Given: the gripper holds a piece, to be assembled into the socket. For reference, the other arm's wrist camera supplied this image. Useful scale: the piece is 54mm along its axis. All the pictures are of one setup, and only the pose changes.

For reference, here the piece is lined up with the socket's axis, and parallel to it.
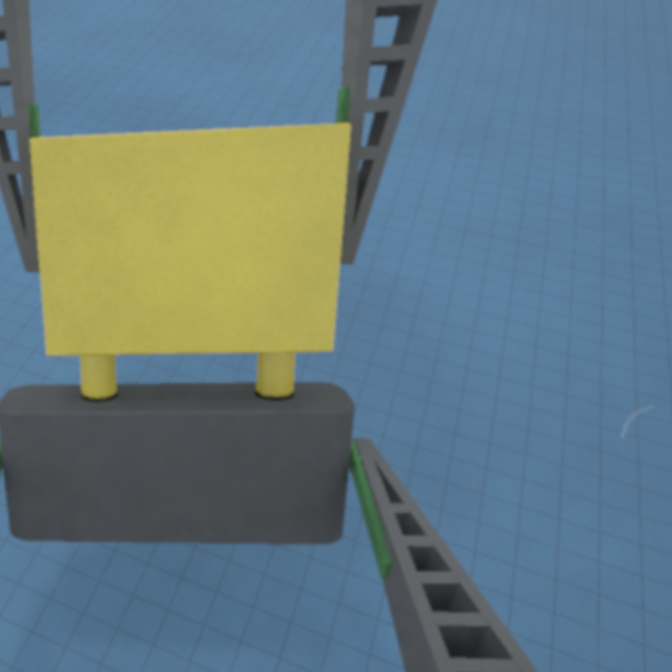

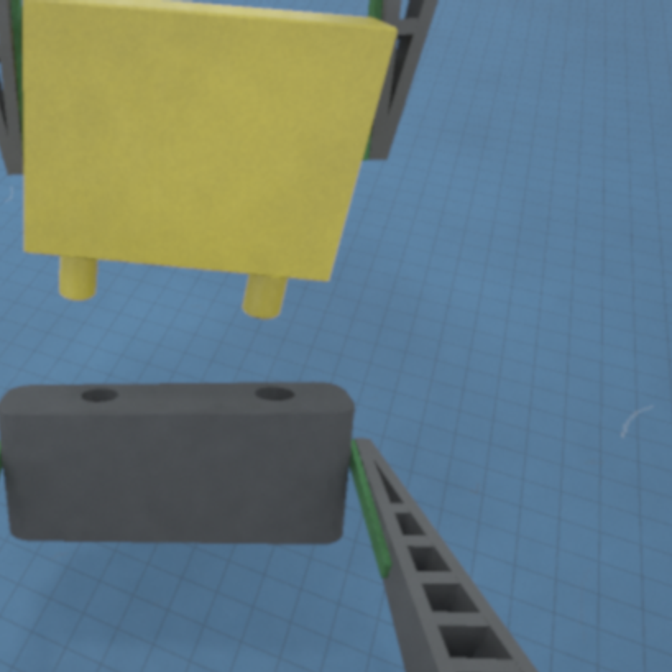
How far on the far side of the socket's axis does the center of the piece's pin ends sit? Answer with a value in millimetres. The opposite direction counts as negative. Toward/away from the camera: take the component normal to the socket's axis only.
-1.0
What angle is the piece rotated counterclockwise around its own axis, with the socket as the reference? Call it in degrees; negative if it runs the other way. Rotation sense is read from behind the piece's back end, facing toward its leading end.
0
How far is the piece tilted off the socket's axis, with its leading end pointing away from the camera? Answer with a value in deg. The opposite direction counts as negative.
13
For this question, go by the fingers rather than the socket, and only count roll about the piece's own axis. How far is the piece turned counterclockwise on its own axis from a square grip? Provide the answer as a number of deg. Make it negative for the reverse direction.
-1
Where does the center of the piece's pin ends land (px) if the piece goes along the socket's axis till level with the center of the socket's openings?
x=169, y=396

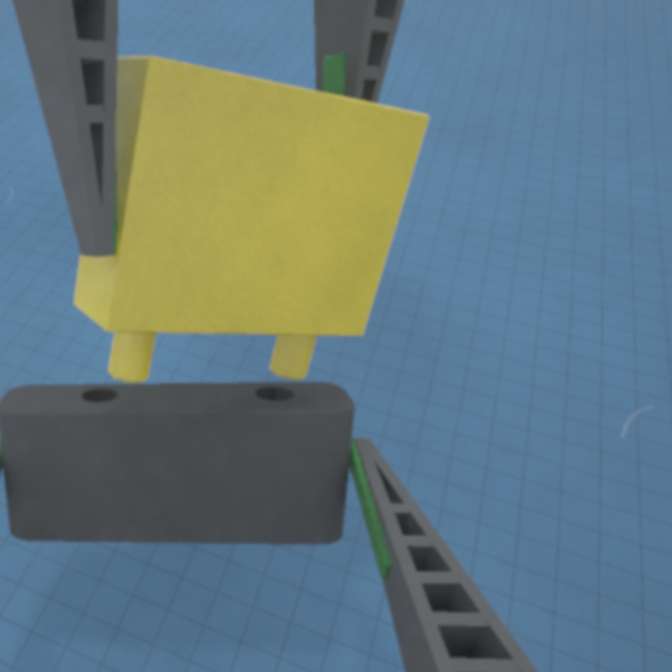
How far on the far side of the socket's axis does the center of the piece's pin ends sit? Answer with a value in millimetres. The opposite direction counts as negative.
-9.4
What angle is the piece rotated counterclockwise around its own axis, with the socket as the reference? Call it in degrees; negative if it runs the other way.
29
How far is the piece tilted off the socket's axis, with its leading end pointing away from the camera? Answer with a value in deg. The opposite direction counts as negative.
0
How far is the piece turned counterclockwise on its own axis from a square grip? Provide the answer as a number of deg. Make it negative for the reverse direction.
-13
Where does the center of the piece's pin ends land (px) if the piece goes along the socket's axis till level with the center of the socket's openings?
x=211, y=410

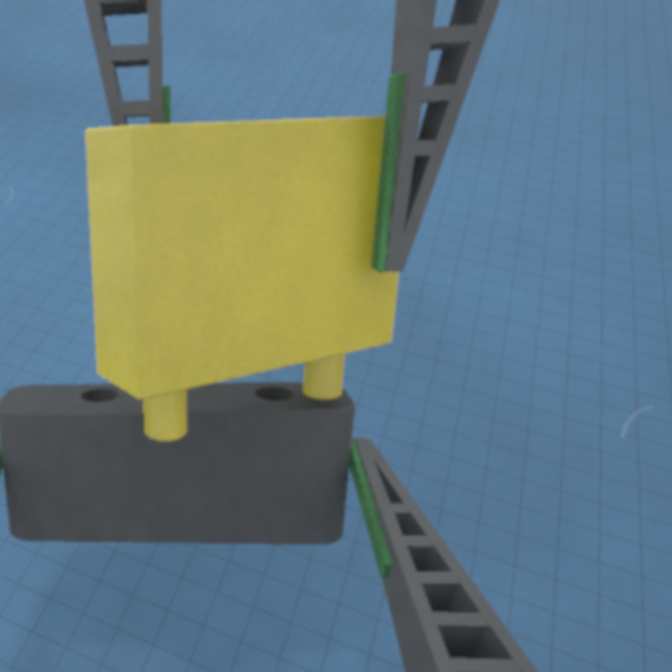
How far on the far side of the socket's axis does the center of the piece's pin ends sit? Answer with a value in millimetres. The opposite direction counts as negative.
-13.3
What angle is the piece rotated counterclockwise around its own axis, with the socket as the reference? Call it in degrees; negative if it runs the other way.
32
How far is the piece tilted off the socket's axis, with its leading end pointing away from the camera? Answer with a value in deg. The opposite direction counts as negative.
0
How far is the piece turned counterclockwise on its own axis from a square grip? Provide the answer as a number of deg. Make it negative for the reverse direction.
31
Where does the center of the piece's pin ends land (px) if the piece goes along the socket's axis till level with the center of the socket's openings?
x=248, y=419

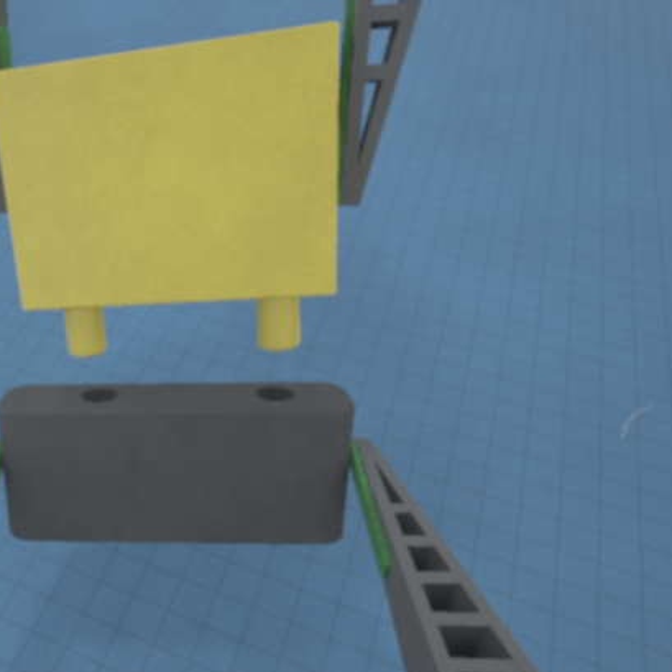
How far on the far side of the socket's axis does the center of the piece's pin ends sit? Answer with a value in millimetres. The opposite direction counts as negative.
-9.6
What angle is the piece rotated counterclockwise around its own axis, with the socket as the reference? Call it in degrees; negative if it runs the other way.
-8
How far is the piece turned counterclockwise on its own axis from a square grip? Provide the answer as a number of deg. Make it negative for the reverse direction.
0
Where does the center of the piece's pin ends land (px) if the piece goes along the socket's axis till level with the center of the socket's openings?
x=180, y=410

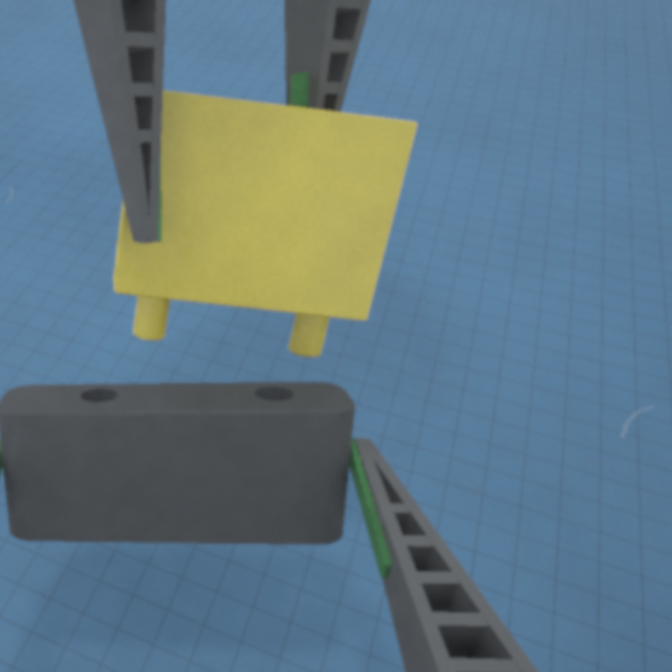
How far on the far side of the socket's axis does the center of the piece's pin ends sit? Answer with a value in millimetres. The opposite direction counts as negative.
20.0
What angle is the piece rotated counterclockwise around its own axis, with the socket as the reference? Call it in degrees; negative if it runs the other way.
6
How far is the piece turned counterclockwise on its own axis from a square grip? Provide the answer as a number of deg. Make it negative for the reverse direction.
-30
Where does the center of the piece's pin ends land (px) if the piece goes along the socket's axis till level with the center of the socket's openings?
x=226, y=366

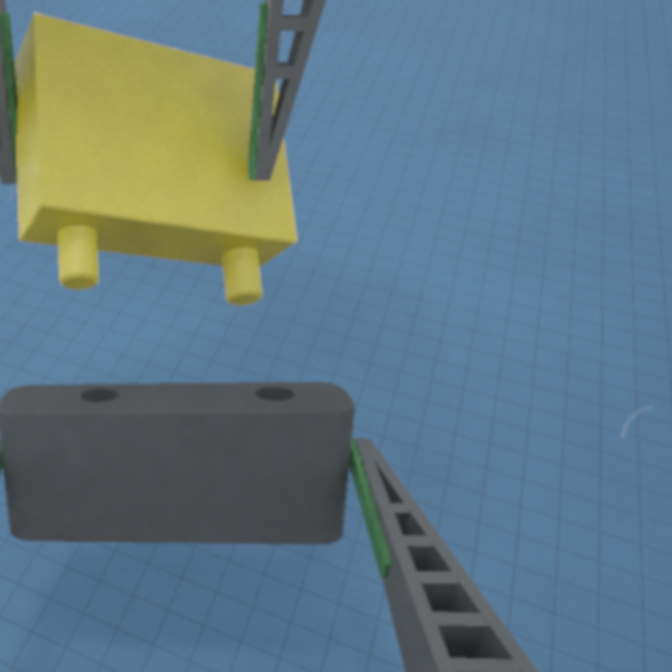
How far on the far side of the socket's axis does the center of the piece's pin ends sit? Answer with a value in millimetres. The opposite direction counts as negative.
-1.2
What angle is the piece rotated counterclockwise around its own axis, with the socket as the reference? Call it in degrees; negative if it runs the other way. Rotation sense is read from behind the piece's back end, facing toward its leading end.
29
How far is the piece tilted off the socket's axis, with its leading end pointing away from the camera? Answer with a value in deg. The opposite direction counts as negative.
-33
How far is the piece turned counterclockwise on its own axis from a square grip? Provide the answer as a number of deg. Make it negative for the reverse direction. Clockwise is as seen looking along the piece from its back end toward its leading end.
27
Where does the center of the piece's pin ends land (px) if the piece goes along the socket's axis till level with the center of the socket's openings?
x=167, y=396

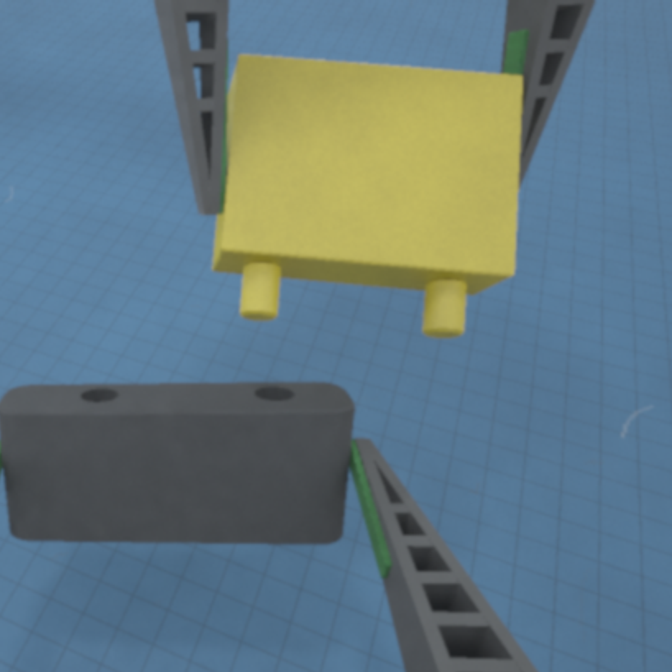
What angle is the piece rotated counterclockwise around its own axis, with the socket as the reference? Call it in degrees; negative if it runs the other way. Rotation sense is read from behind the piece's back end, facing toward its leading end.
2
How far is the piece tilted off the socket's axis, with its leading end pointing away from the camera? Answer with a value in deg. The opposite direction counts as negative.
-28
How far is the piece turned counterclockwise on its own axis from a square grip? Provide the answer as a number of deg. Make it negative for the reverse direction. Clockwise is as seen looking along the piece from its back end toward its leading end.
-9
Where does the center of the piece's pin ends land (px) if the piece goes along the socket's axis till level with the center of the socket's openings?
x=344, y=391
